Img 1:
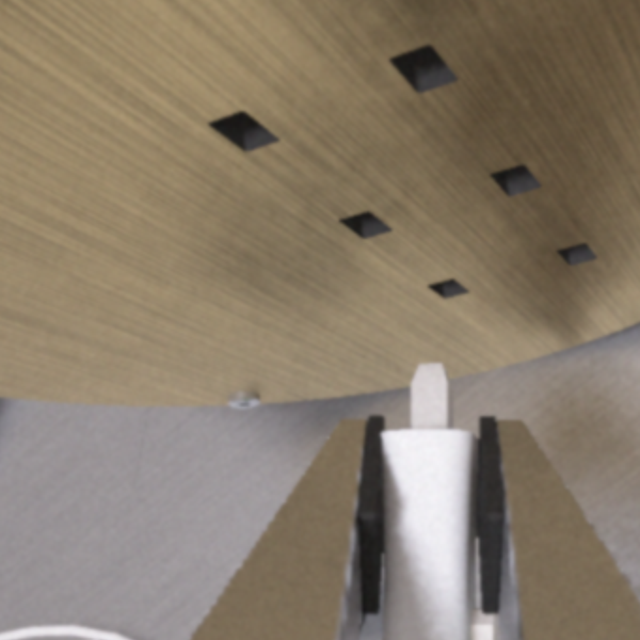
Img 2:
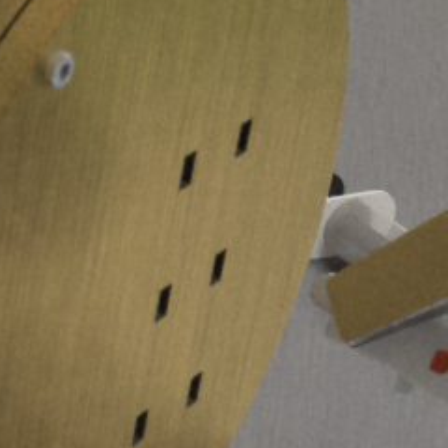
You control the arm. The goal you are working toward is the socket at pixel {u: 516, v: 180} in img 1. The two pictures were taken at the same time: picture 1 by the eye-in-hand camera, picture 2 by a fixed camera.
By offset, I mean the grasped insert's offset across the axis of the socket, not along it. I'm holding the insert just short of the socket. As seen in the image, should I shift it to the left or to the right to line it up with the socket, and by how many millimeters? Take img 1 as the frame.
To the right, 14 mm
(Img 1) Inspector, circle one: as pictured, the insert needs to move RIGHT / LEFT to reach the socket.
Right
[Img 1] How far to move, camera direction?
7 mm away from the camera.
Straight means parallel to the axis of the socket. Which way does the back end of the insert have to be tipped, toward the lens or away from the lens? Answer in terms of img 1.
Toward the lens
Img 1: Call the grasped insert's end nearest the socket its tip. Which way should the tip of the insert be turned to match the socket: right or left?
Left
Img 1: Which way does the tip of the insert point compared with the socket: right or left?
Right
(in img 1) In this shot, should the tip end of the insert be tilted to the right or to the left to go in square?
It should be tilted to the left.
